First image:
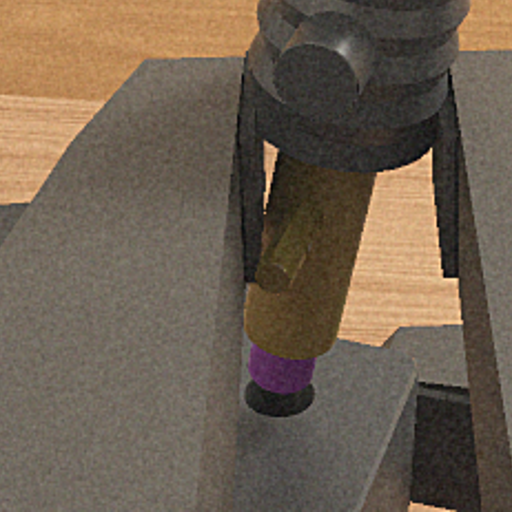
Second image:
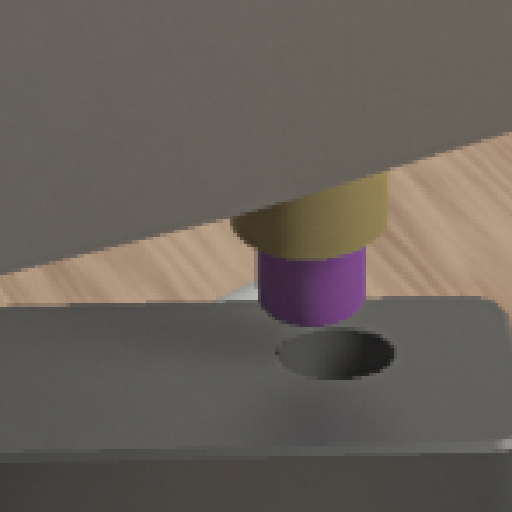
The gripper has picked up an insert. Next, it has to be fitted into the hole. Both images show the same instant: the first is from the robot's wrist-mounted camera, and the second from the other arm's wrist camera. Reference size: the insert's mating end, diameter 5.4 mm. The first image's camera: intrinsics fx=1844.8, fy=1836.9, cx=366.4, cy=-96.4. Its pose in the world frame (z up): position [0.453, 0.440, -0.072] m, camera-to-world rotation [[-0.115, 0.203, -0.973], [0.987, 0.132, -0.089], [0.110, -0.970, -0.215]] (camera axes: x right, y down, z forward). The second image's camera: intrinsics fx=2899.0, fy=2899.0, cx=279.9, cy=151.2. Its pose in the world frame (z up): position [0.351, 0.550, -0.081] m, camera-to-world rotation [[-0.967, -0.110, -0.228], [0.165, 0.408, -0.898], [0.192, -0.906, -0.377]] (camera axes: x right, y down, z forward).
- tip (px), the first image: (279, 371)
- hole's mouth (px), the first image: (279, 393)
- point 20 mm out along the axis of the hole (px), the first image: (285, 187)
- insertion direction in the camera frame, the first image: [-0.04, 0.91, 0.40]
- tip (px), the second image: (311, 297)
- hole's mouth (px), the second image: (335, 353)
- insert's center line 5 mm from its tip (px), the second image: (309, 212)
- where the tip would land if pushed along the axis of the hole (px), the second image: (312, 356)
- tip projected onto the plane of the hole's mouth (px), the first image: (278, 403)

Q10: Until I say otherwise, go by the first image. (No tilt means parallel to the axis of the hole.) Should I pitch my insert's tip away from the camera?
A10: No.

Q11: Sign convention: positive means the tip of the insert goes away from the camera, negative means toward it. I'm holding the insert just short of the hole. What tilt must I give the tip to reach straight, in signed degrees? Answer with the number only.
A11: -3.9

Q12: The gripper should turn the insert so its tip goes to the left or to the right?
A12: So the tip goes to the right.

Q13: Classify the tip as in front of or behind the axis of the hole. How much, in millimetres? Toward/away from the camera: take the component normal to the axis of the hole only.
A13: in front, 1 mm

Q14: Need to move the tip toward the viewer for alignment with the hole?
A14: no

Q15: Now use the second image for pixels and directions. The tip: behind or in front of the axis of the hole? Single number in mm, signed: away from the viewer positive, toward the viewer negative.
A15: 0
